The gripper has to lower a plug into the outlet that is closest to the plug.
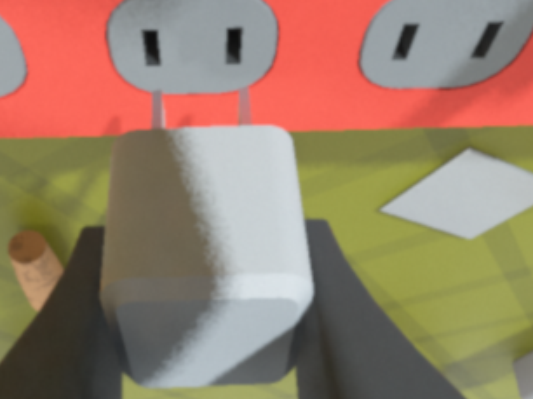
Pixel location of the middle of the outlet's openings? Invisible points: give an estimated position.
[192, 47]
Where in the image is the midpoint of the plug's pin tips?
[200, 104]
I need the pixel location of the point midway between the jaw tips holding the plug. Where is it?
[205, 249]
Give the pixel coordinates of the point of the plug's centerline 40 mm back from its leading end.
[208, 336]
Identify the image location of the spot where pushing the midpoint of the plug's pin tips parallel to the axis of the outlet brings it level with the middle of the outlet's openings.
[199, 56]
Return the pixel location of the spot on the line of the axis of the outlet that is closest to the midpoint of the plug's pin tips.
[194, 95]
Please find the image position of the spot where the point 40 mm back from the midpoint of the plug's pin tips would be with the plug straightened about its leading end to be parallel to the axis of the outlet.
[209, 355]
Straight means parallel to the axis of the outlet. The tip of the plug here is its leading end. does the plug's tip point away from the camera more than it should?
yes
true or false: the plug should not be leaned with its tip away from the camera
true
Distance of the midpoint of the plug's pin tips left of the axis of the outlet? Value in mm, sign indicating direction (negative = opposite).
-1.0
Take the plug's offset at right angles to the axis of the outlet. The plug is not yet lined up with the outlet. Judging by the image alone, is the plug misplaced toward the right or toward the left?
Toward the right
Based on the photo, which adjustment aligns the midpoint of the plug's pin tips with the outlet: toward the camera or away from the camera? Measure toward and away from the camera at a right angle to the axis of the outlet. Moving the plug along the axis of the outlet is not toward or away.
toward
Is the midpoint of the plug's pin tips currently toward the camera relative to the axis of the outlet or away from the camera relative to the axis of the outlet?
away
